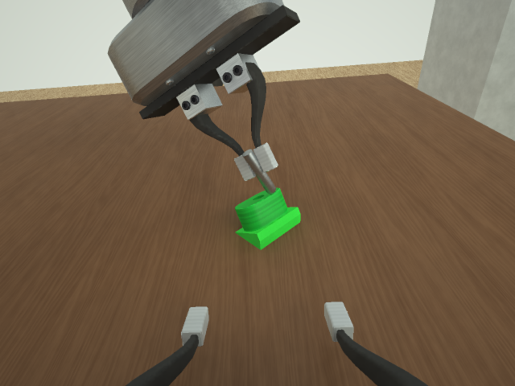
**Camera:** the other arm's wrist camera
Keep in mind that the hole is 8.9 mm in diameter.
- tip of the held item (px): (273, 192)
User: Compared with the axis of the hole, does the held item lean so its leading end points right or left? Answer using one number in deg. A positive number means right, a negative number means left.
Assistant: 11
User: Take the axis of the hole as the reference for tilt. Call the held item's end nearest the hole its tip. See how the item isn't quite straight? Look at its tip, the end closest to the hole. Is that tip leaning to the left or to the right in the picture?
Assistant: Right
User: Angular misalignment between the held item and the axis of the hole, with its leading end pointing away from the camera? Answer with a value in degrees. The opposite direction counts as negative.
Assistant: 18
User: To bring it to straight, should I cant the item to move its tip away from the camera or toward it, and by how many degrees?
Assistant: Tip toward the camera, 18°
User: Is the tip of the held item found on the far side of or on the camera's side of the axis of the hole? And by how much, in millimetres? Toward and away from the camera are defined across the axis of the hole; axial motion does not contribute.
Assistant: Can't tell exactly from this view: somewhere between 9.0 mm to the camera's side and 6.0 mm to the far side. I'd look again from closer, or from another side.
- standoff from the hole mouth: 0.4 mm
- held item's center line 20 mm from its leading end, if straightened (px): (262, 166)
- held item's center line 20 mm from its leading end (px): (258, 170)
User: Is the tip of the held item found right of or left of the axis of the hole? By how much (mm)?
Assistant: 10.8 mm right
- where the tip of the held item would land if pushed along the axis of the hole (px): (273, 193)
